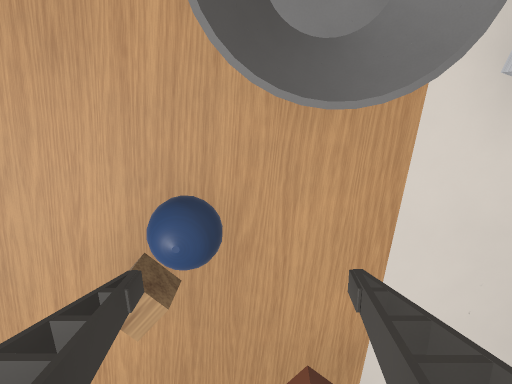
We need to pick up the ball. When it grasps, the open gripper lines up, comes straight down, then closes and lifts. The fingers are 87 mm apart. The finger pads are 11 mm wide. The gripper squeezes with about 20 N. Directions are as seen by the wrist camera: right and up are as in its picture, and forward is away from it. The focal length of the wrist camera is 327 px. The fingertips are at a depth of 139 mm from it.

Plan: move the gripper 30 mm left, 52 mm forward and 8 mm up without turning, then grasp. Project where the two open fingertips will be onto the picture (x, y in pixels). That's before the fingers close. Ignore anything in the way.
(121, 243) and (270, 242)

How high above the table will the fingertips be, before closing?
24 mm

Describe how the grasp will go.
It's held firmly, and lifts cleanly.
